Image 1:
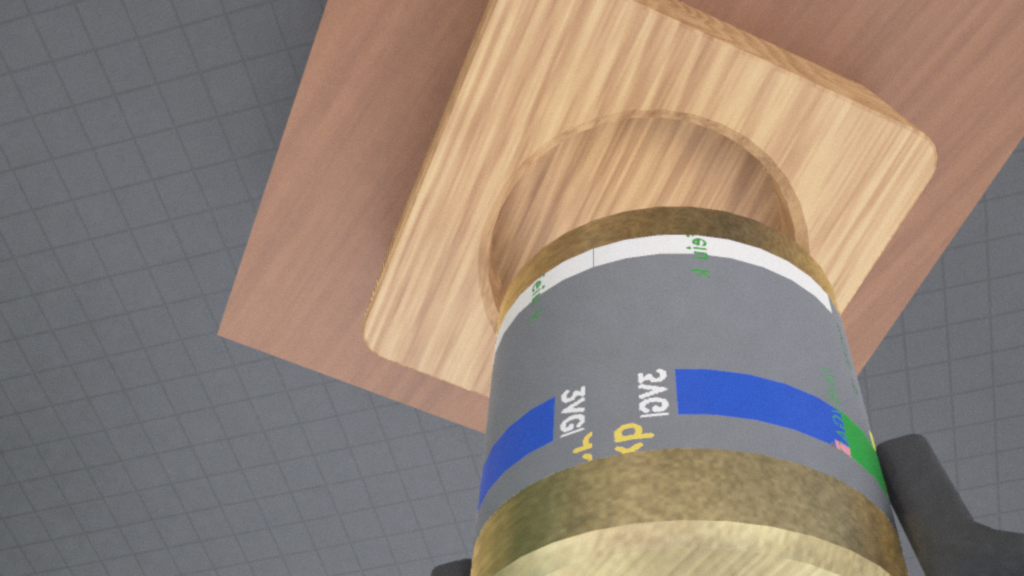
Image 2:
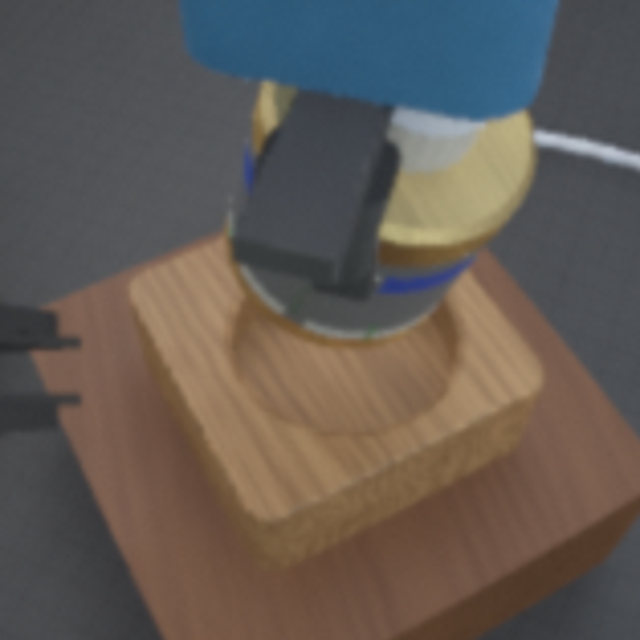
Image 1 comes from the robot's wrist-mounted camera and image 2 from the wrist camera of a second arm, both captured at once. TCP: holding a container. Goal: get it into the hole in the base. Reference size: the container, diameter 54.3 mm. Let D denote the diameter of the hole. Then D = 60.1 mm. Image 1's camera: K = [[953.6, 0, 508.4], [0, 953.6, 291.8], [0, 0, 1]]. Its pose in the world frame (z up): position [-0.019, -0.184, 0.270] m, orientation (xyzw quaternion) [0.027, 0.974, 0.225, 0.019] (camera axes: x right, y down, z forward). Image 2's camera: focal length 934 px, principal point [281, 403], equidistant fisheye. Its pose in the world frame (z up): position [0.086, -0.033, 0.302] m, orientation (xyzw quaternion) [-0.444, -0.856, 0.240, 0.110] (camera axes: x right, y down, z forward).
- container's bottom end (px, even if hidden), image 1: [663, 329]
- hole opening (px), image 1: [642, 271]
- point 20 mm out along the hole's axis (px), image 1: [653, 318]
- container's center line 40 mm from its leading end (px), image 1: [678, 544]
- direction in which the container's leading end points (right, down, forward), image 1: [0.07, -0.68, 0.73]
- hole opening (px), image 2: [345, 330]
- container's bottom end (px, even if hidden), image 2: [337, 246]
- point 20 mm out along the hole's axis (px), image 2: [348, 283]
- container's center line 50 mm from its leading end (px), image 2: [397, 129]
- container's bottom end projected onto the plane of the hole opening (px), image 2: [334, 322]
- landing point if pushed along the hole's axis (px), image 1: [644, 252]
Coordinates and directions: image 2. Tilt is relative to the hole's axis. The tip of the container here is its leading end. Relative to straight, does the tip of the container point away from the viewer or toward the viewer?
away
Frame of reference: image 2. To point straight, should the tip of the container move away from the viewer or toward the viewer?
toward
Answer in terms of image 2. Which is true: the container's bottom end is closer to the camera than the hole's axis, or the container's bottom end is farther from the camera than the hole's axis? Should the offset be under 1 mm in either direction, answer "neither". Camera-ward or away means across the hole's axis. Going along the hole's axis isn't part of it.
farther
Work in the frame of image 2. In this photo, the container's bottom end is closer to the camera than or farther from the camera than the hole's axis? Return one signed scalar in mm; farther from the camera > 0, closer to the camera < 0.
2.3
